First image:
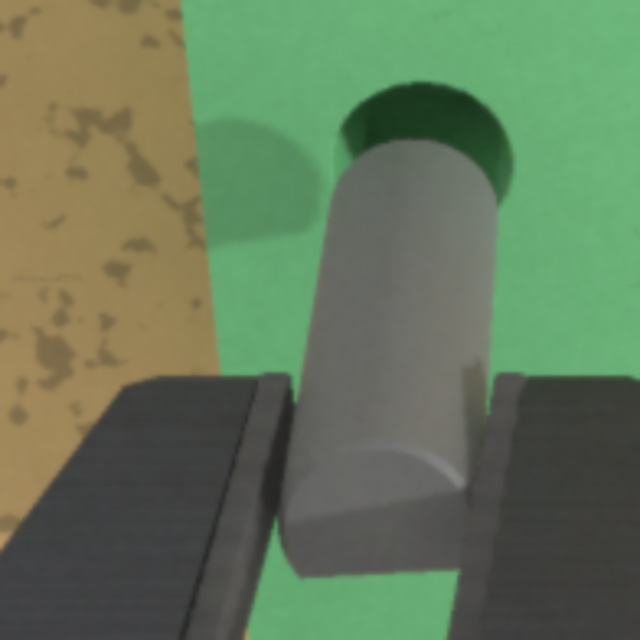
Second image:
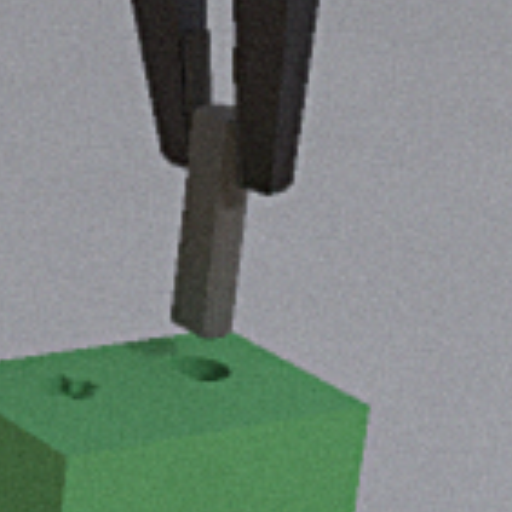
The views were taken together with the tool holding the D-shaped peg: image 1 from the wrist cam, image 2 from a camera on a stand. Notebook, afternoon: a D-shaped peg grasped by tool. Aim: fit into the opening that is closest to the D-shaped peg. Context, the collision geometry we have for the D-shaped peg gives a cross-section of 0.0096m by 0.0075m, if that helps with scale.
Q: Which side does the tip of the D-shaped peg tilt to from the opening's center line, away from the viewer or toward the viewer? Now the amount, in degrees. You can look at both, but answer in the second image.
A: 0°

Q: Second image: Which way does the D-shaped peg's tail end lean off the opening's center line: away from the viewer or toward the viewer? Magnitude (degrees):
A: 0°

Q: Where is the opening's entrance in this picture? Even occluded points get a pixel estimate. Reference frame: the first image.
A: (422, 164)

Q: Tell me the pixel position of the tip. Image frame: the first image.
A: (414, 212)

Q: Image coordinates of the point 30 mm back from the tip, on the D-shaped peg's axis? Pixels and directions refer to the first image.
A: (382, 491)

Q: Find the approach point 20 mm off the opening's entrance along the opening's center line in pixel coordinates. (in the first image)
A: (406, 328)

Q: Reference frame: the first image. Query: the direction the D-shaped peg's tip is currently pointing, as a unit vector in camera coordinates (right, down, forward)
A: [-0.09, -0.40, 0.91]

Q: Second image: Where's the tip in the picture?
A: (199, 328)

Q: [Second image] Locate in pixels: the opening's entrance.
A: (196, 367)

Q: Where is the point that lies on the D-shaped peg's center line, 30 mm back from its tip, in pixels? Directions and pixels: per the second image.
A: (222, 135)

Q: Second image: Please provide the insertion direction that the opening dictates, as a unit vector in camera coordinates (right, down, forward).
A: [-0.10, 0.93, 0.35]

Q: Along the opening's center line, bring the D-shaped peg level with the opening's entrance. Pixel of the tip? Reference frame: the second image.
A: (195, 367)

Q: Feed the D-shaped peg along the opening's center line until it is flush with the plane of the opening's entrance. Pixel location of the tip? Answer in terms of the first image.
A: (418, 164)
